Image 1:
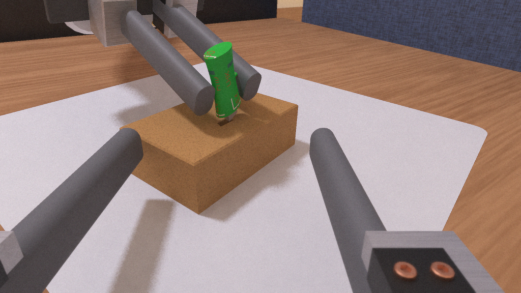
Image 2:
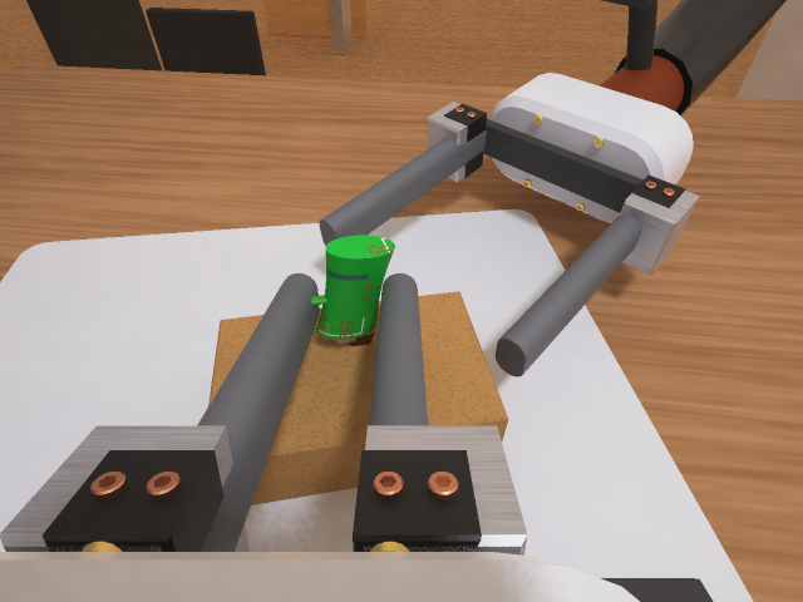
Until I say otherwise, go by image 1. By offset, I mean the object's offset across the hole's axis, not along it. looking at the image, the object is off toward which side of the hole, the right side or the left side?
the right side
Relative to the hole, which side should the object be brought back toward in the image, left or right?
Left
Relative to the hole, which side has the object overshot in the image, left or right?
Right
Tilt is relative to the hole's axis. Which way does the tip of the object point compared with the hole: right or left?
Right
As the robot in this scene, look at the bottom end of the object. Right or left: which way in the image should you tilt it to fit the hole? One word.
left
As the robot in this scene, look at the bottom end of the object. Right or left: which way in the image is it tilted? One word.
right
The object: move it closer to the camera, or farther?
Closer
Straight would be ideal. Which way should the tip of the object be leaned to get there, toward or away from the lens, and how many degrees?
Toward the lens, 8°
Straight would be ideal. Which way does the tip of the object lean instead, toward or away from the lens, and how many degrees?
Away from the lens, 8°
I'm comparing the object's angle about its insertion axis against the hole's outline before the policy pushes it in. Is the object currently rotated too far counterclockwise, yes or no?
Yes.
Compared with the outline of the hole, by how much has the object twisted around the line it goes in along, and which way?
Anticlockwise, 12°.
